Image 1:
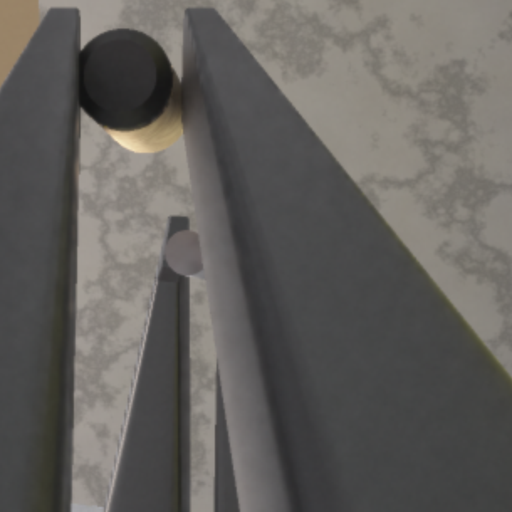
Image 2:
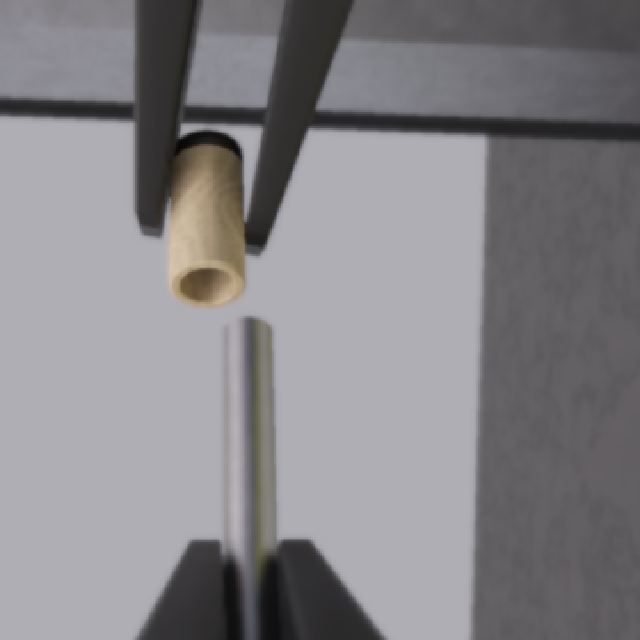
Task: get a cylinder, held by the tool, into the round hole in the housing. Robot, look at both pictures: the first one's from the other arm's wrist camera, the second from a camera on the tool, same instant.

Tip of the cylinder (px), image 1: (187, 252)
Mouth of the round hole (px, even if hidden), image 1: (147, 110)
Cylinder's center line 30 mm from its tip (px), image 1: (200, 258)
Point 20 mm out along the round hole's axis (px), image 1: (162, 130)
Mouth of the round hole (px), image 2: (207, 286)
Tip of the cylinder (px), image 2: (247, 331)
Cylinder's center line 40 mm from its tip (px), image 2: (251, 625)
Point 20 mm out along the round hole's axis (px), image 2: (208, 404)
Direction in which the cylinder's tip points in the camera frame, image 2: [0.00, -0.89, 0.46]
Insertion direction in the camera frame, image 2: [-0.01, -0.89, 0.46]
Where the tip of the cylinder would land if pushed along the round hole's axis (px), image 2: (244, 206)
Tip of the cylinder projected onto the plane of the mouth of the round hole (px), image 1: (173, 247)

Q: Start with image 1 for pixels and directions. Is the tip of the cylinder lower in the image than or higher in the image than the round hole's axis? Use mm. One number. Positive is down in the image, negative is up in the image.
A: 17.4

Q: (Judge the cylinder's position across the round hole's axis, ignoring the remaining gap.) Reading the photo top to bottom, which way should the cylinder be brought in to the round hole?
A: Toward the top

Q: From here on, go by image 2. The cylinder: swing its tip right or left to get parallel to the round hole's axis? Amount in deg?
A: Left, 1 deg
